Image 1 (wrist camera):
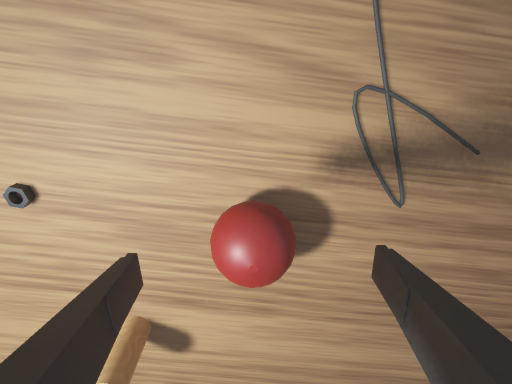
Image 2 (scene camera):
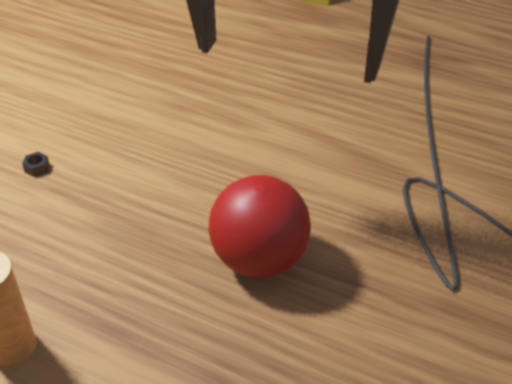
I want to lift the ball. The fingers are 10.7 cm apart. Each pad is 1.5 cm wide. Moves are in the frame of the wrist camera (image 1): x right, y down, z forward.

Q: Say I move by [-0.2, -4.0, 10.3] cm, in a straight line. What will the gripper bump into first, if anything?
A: Nothing
